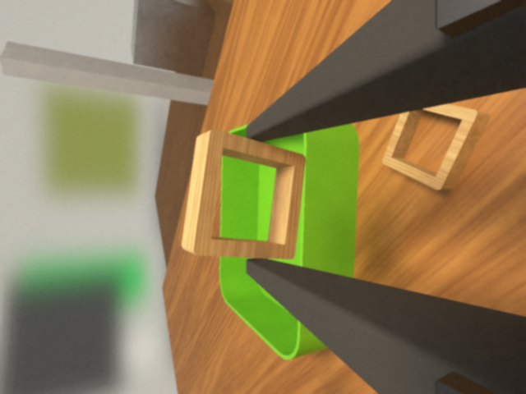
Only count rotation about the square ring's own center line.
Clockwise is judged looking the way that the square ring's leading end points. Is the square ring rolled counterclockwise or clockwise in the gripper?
Clockwise
